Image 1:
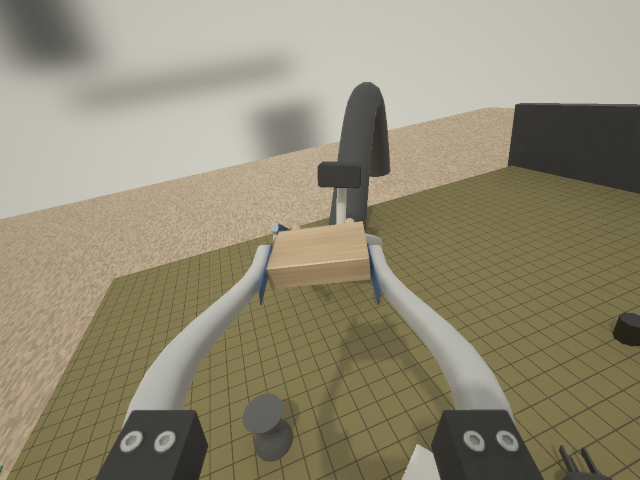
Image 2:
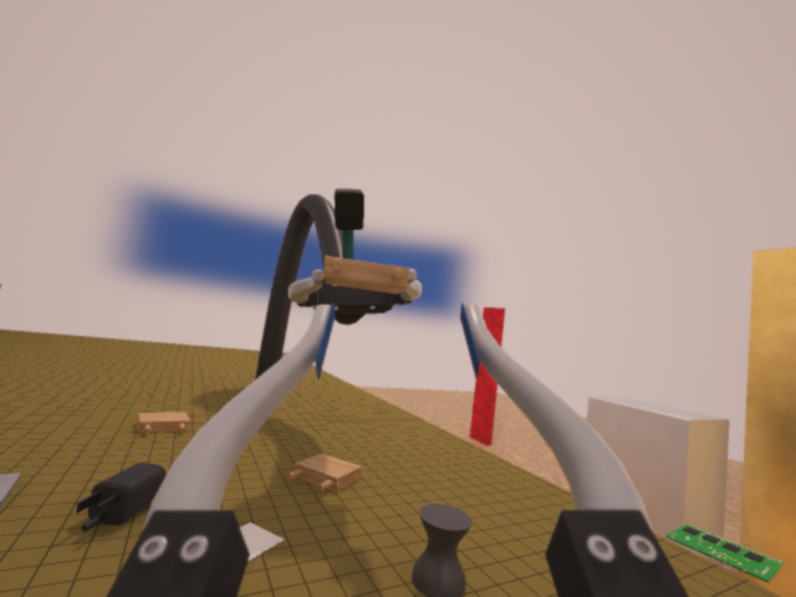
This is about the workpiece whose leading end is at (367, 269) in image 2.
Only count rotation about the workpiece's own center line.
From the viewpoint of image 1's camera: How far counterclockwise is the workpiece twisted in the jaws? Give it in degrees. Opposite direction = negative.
9
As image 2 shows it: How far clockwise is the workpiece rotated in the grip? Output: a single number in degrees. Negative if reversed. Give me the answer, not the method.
9
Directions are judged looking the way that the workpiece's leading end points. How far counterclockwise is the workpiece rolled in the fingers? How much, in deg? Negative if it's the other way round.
9
